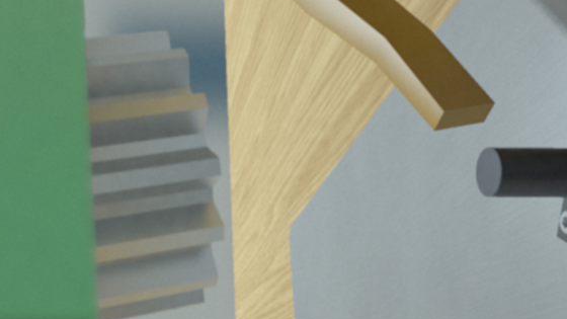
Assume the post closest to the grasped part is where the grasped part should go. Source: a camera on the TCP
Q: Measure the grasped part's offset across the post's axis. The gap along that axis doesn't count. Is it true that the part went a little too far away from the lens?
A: No
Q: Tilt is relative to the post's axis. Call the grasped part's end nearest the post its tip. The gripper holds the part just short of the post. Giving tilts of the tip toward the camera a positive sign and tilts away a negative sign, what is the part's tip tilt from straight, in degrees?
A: -15°
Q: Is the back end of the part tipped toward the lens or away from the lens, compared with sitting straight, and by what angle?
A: Toward the lens, 15°
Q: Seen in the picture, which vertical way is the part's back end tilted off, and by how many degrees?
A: Down, 8°
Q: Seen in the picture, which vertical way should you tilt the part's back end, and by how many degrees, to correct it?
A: Up, 8°
